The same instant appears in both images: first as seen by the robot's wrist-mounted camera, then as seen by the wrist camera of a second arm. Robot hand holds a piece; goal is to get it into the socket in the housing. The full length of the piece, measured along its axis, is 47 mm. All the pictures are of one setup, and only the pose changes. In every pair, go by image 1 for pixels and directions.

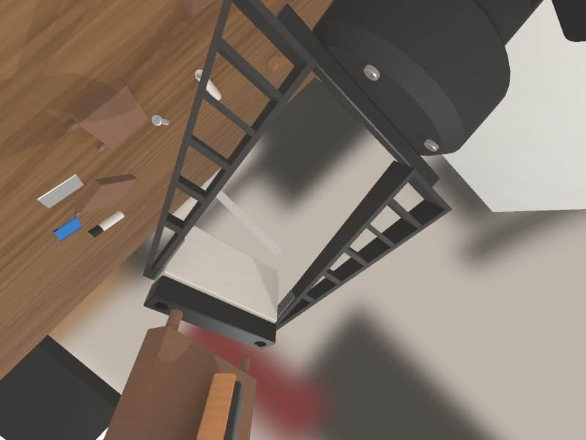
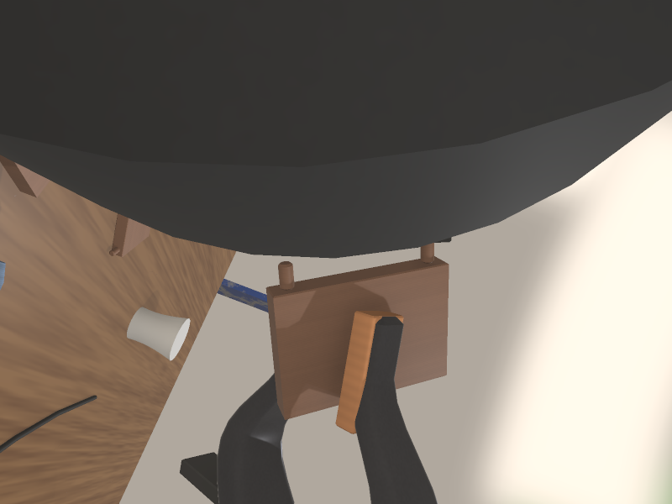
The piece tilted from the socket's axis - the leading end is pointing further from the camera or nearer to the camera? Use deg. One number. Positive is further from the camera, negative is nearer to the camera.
-2
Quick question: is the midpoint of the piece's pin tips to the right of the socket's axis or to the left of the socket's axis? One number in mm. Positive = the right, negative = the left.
1.0
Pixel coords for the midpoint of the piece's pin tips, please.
[215, 337]
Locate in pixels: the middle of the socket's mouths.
[215, 326]
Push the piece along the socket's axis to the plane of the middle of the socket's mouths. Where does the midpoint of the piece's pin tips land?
[217, 329]

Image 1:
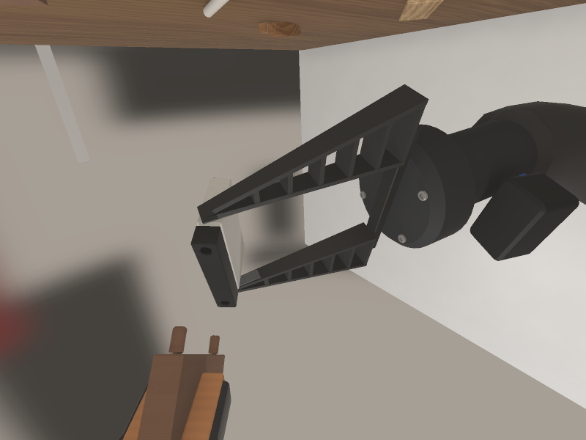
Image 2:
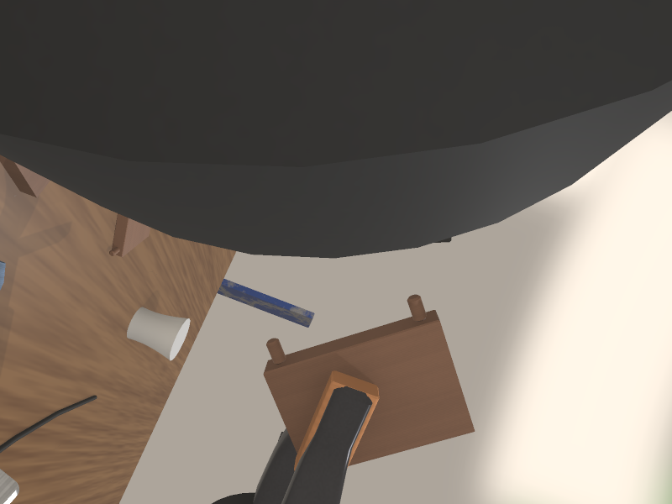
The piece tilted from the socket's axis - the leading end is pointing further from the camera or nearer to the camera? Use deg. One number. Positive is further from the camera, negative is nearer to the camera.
-16
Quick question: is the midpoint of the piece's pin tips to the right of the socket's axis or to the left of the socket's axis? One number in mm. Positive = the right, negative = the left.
-2.0
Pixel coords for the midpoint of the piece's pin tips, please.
[201, 331]
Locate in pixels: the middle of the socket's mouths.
[216, 280]
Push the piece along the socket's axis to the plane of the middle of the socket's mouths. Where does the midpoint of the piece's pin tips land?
[213, 275]
